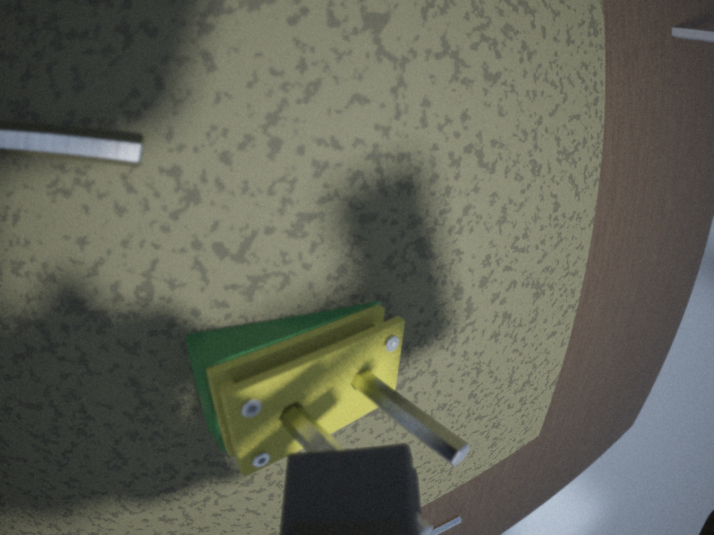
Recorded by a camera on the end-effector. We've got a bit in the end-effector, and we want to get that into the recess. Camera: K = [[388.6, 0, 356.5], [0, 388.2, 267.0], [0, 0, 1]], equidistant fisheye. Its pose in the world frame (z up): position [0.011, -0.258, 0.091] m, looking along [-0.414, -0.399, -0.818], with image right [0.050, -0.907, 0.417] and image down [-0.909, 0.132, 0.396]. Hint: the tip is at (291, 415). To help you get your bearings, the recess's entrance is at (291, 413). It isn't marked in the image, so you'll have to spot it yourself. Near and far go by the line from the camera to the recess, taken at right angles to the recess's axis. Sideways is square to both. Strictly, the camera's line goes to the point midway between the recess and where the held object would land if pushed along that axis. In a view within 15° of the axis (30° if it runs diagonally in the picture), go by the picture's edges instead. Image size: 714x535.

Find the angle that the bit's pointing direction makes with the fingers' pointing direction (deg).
42°
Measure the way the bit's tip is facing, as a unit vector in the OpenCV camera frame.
[-0.65, -0.34, 0.68]
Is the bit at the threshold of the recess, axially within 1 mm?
Yes
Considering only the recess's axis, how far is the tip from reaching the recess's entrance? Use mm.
0.2 mm
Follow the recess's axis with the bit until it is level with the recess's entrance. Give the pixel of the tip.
(291, 415)
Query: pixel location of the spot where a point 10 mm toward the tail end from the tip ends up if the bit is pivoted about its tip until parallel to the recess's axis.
(314, 439)
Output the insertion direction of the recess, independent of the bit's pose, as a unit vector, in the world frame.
[0.00, 0.26, -0.96]
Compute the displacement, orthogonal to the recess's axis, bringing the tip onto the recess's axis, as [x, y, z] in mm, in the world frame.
[0.8, 0.0, 0.0]
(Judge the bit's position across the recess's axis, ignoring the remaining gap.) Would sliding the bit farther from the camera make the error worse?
Yes
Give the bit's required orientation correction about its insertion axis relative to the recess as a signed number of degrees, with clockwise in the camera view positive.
21°
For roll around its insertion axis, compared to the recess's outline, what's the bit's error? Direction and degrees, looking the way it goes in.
Counterclockwise 21°
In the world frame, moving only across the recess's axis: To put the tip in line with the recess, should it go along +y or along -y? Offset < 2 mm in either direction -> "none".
none
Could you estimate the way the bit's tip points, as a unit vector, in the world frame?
[0.00, 0.28, -0.96]
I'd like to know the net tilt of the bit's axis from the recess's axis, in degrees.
1°
